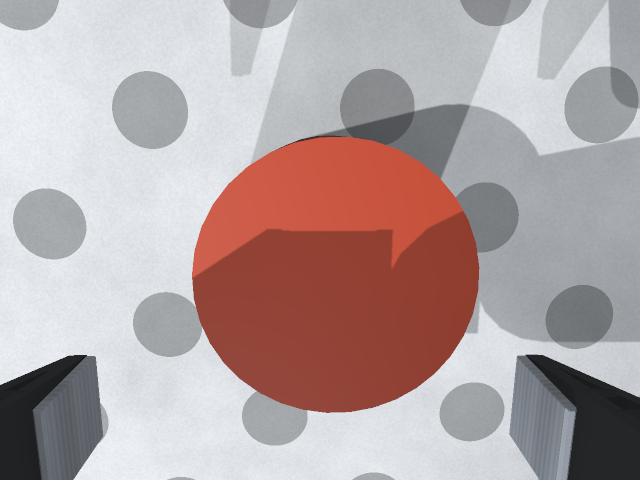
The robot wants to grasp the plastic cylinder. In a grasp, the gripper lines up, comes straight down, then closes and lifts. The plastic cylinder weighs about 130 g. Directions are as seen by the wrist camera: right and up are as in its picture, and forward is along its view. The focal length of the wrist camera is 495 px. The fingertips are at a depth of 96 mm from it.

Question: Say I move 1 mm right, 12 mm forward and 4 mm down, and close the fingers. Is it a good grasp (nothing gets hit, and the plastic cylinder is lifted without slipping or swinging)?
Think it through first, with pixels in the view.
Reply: Open fingertips: (127, 399) and (494, 398)
Their height above the table: 52 mm
Way in: clear.
The fingers overlap it by 6 mm from their tips.
They meet a corner or a slope.
That's too steep for friction to hold.
Answer: No.

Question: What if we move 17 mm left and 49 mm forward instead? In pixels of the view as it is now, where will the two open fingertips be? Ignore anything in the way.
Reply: (118, 342) and (391, 342)

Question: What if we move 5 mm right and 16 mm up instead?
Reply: (126, 315) and (537, 315)

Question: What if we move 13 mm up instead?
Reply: (100, 326) and (512, 326)

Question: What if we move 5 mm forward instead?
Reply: (111, 388) and (502, 387)

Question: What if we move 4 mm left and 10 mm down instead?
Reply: (80, 446) and (492, 444)

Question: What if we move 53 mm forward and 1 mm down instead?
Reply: (176, 342) and (442, 342)
